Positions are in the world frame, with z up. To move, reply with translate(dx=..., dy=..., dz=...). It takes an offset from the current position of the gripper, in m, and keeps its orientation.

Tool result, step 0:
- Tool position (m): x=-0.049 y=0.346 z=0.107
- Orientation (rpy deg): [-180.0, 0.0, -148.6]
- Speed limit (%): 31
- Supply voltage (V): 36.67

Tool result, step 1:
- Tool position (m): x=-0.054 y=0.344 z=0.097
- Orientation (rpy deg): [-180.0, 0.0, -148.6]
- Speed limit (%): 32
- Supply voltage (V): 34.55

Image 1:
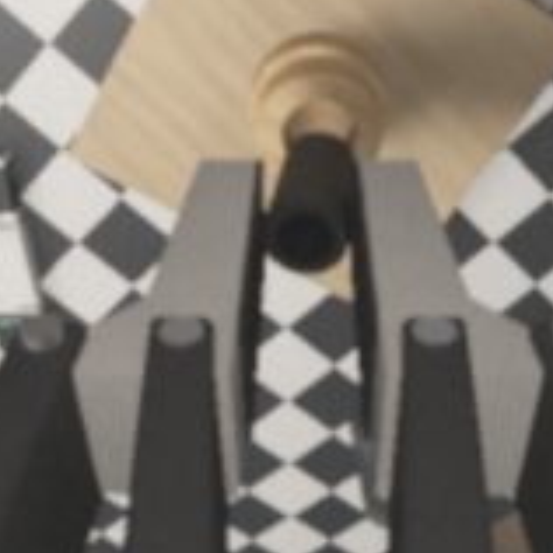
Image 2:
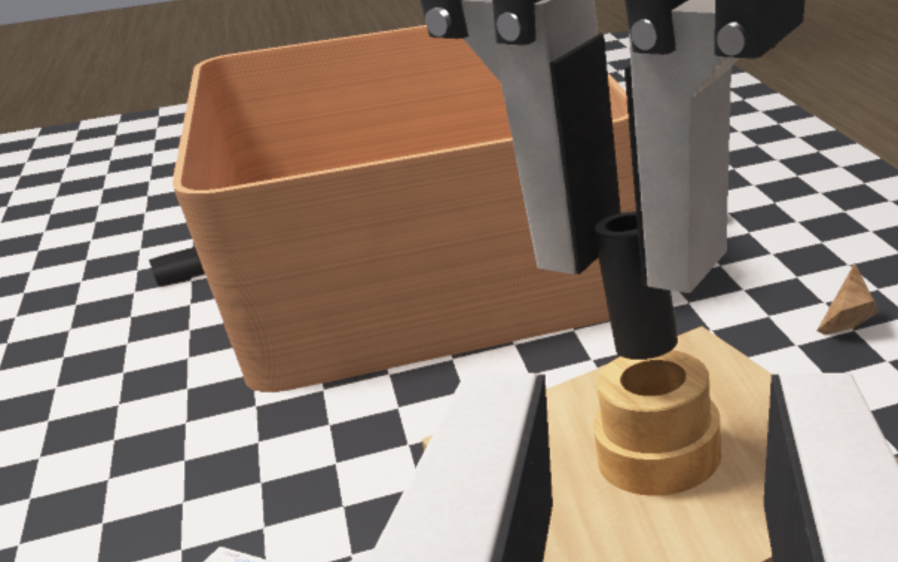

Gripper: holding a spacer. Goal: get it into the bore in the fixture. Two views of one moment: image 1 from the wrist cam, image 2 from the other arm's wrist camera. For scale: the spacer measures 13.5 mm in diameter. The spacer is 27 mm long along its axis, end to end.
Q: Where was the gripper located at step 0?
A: x=-0.049 y=0.346 z=0.107

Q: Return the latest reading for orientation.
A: [-180.0, 0.0, -148.6]
